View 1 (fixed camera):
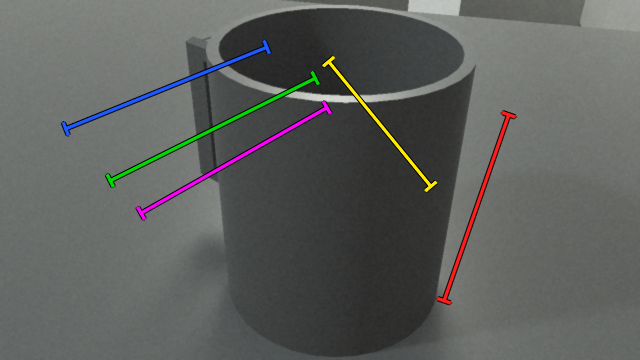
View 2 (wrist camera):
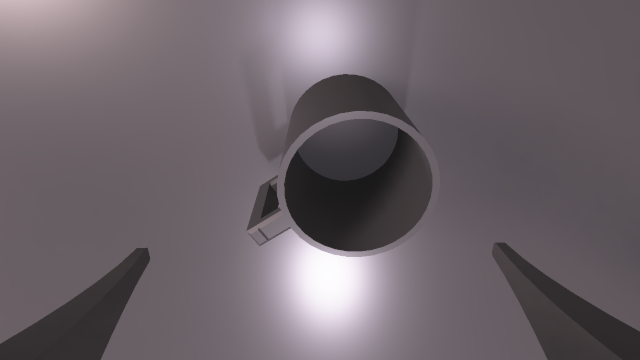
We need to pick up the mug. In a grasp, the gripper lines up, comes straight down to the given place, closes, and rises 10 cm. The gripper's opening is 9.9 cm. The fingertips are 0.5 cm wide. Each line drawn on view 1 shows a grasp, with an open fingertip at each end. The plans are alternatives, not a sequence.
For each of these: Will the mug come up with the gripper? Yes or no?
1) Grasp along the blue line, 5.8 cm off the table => No
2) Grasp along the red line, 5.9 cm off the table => No
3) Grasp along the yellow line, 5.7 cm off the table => No
